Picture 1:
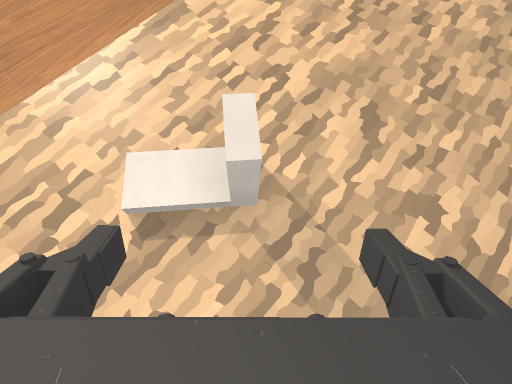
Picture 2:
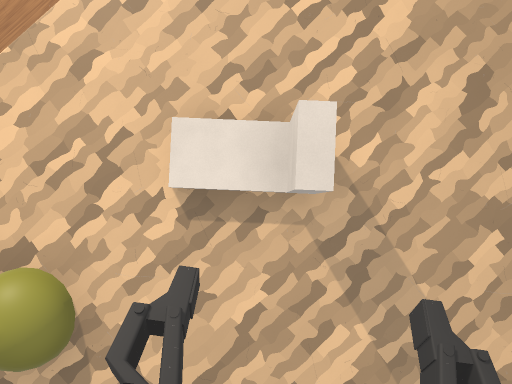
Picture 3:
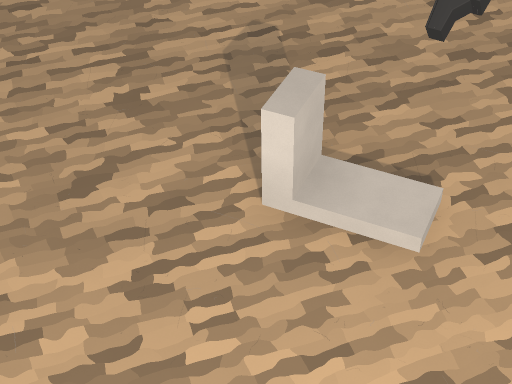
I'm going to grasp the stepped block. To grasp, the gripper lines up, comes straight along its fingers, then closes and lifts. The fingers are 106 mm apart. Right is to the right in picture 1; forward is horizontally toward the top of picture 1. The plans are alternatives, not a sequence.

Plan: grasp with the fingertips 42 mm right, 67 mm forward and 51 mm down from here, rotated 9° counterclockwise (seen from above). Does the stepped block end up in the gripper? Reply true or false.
false

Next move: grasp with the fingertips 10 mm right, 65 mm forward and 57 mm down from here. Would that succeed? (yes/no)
yes

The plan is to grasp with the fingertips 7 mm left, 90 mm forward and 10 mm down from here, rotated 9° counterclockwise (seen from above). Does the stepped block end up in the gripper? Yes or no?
Yes

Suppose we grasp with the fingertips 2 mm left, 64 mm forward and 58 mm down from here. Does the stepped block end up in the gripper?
Yes.

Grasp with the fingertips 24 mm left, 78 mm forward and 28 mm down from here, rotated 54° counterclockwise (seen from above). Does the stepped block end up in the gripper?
Yes

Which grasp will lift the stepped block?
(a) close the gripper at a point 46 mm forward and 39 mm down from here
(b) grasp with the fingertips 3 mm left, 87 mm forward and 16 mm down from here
(b)

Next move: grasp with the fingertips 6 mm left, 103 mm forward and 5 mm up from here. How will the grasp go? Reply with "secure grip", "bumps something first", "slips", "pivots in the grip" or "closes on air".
closes on air

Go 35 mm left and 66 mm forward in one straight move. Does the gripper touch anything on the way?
No.

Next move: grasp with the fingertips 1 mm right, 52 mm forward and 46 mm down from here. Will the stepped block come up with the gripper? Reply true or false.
true

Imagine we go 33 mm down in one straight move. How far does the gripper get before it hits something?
All the way

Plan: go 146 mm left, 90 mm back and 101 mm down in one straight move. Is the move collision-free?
No
